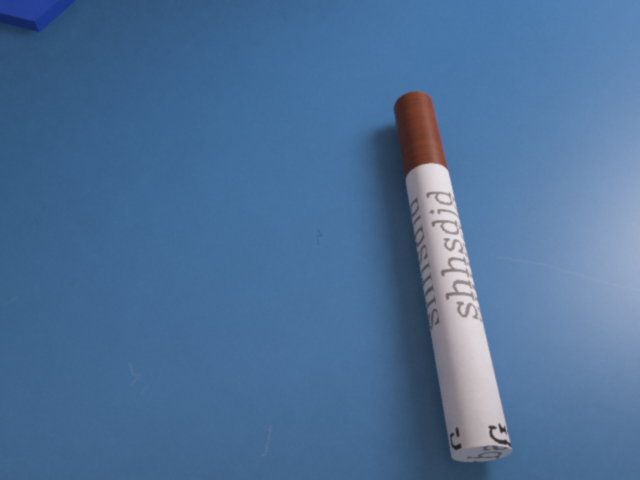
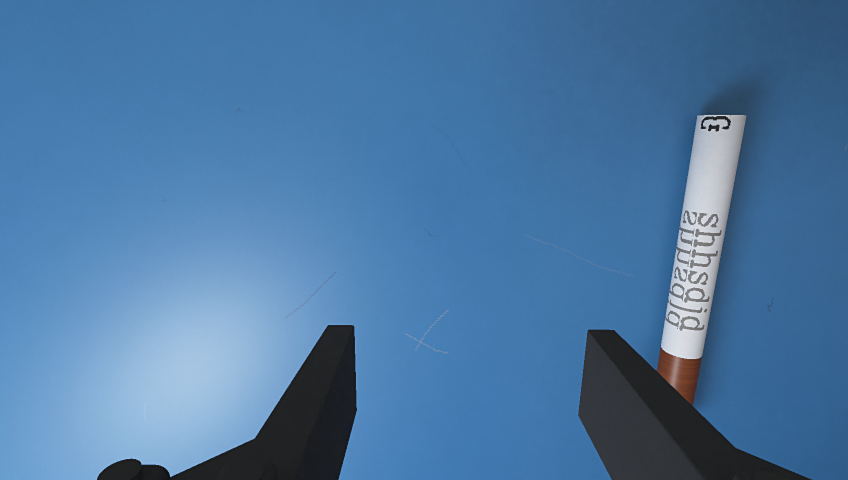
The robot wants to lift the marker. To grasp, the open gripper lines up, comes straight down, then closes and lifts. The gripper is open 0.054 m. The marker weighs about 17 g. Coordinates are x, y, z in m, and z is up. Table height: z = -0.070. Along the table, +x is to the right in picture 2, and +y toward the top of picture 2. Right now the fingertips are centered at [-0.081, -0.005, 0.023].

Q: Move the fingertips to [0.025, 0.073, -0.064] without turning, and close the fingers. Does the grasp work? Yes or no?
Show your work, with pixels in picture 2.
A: Open fingertips: [659, 69] and [800, 71]
Their height above the table: 0.006 m
Way in: clear.
Between the pads: nothing. They close 0.005 m to the side of it.
Answer: No
